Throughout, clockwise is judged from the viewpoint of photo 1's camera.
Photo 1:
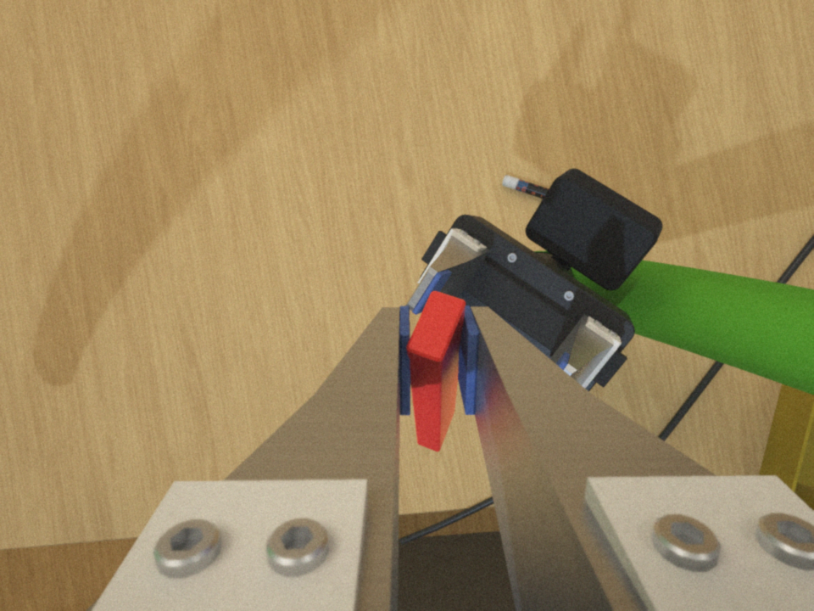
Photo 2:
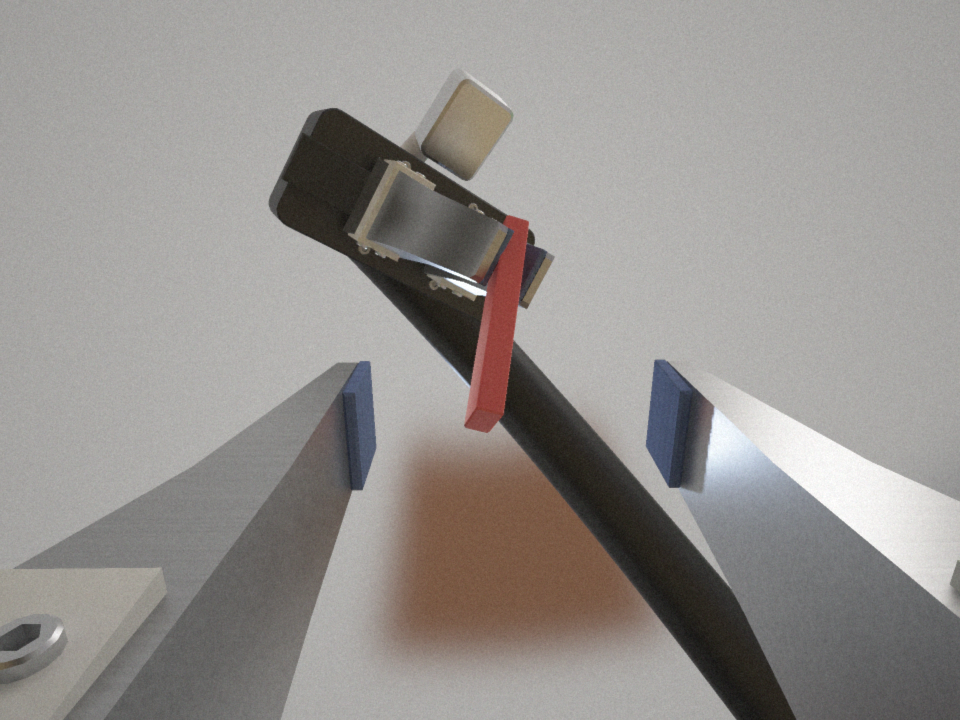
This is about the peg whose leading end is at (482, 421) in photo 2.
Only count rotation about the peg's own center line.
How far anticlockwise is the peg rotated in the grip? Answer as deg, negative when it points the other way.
-23
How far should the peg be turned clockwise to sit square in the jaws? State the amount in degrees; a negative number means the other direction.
-23
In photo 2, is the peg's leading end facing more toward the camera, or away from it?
Toward
